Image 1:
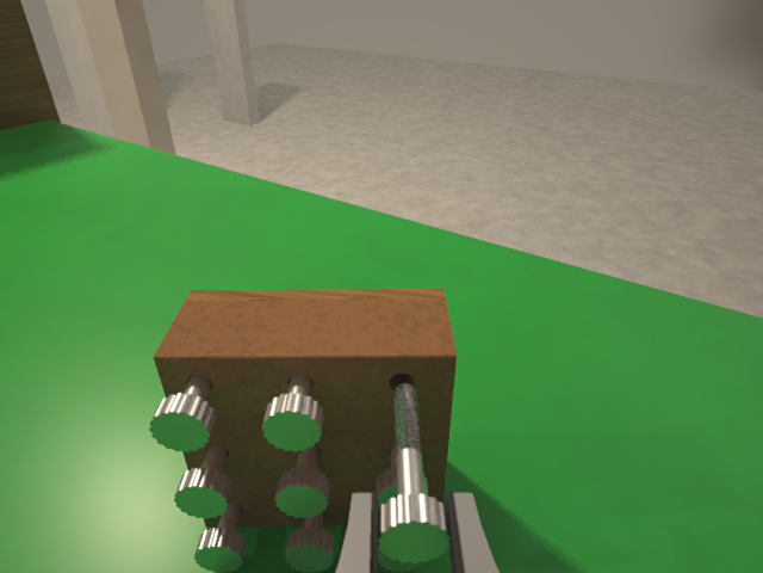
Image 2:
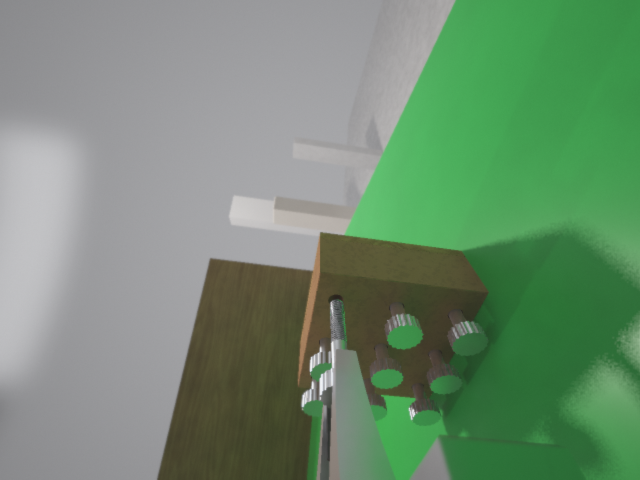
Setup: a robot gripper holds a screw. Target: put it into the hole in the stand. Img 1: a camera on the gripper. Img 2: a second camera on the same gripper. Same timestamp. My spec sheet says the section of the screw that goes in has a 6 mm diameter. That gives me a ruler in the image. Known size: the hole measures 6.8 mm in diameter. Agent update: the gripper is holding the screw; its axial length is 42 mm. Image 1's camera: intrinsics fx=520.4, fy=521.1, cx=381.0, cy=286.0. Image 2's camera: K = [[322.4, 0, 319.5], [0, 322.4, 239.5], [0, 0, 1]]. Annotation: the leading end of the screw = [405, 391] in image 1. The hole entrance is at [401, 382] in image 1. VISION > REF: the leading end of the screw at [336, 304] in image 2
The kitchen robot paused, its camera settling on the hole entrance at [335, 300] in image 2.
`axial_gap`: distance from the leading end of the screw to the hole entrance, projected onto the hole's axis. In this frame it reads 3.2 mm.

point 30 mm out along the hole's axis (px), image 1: [406, 476]
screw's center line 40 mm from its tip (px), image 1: [413, 532]
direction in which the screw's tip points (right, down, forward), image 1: [0.00, -0.53, 0.85]
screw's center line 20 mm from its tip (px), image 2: [338, 341]
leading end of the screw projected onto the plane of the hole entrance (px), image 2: [336, 299]
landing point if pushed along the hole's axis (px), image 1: [404, 383]
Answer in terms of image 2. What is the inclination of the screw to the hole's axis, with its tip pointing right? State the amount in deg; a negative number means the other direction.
0
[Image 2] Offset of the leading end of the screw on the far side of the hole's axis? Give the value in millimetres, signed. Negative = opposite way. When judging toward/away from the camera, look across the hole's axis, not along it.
-0.8
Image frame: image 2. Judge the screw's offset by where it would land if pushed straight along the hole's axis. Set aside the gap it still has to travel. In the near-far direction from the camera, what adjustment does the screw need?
Move it farther from the camera.
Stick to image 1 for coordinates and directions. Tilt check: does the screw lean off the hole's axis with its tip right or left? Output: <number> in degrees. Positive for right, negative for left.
0
